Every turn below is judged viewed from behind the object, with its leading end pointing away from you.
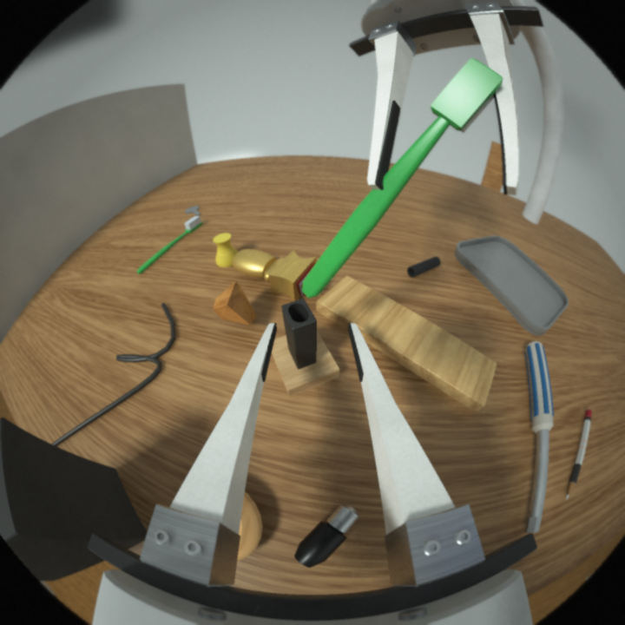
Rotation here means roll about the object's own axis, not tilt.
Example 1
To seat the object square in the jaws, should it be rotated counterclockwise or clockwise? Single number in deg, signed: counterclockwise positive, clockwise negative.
-15
